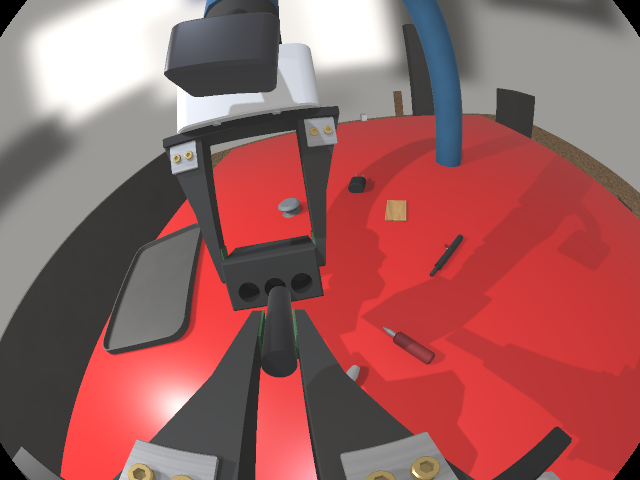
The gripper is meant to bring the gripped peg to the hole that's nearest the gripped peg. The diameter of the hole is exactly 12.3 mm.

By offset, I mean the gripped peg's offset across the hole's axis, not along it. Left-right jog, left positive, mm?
2.7 mm
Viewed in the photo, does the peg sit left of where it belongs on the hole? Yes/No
No
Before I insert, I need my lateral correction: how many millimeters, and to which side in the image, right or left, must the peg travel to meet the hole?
2.7 mm, left
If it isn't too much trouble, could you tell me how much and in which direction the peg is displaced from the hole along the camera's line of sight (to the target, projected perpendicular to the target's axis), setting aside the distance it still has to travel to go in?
3.5 mm away from the camera
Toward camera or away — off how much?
3.5 mm away from the camera.
